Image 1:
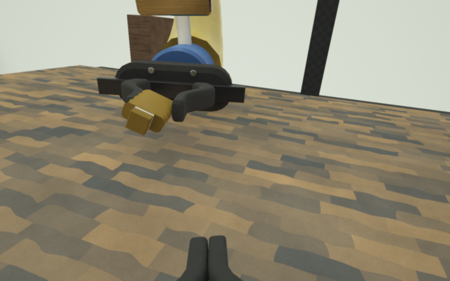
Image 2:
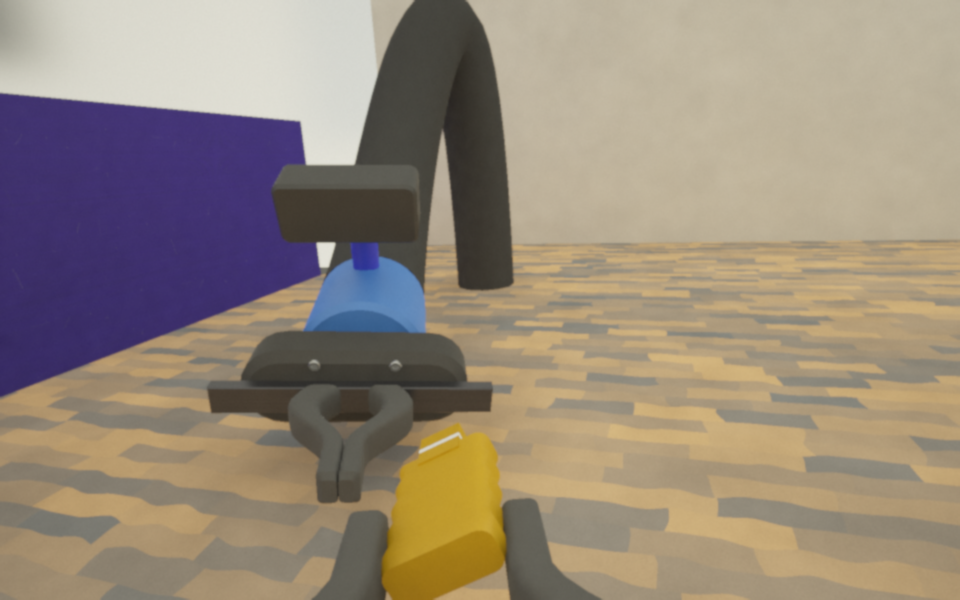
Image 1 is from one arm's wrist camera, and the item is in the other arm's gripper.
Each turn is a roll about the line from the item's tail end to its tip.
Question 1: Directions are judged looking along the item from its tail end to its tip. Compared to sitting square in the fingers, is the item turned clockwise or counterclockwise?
Counterclockwise

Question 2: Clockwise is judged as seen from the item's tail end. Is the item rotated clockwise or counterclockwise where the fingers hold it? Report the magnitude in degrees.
23.2° counterclockwise
